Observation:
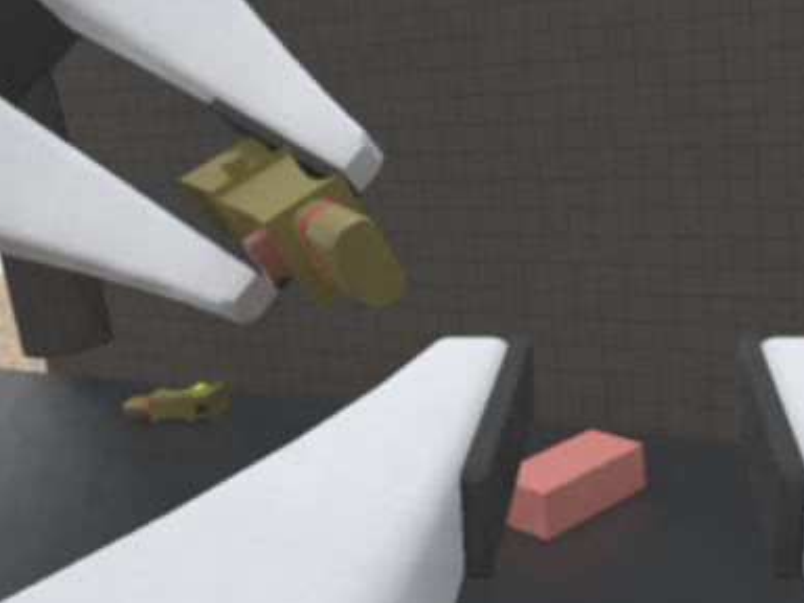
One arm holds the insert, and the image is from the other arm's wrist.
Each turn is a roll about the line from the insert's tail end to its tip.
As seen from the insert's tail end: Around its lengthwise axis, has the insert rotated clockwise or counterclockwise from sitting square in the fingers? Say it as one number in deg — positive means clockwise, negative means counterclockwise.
-17
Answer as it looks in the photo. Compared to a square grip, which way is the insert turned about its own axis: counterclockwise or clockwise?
Clockwise
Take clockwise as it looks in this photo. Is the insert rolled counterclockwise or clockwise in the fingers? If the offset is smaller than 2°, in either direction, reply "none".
Clockwise
